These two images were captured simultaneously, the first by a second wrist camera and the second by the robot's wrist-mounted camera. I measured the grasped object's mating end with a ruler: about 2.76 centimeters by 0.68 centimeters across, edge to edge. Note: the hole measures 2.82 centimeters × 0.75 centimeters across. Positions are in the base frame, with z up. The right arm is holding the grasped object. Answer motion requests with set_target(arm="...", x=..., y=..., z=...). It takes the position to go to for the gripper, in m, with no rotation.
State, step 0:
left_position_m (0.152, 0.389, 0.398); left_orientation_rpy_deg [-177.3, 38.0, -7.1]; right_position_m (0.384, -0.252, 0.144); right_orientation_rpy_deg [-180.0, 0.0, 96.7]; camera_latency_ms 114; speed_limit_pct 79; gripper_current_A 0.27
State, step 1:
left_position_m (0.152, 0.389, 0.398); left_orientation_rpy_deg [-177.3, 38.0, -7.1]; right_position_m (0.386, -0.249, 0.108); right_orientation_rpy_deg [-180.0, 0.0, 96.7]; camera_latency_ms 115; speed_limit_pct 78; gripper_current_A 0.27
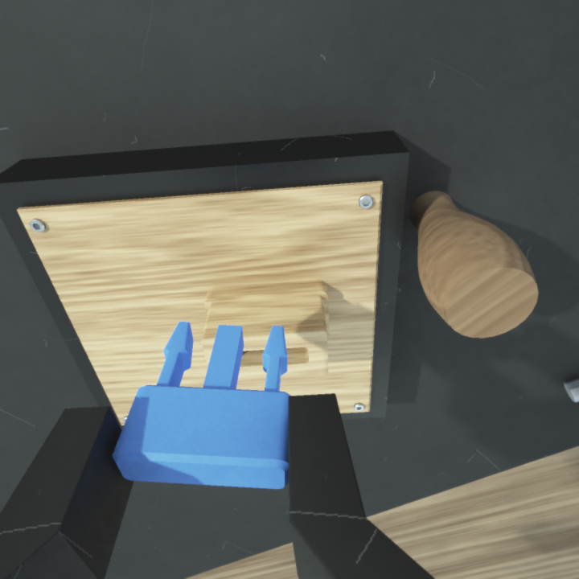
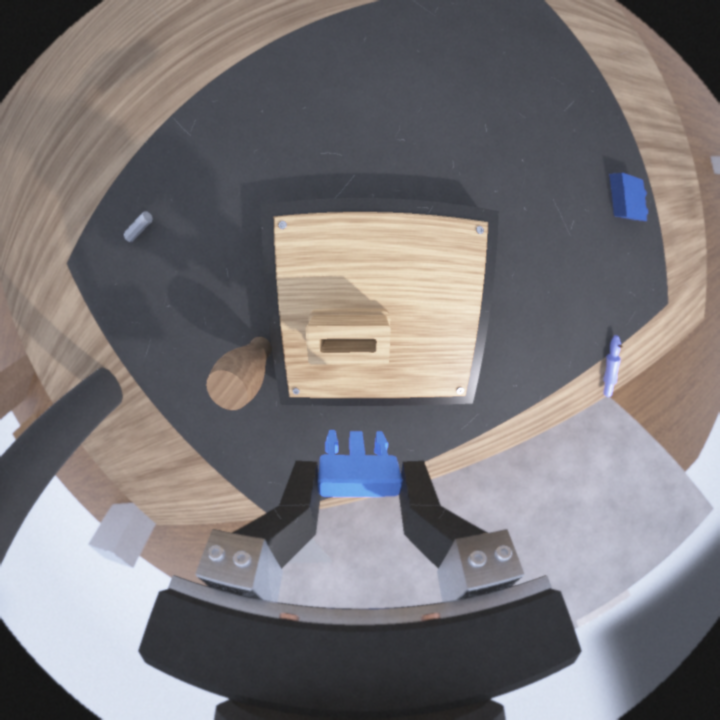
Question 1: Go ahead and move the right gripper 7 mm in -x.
set_target(arm="right", x=0.379, y=-0.249, z=0.108)
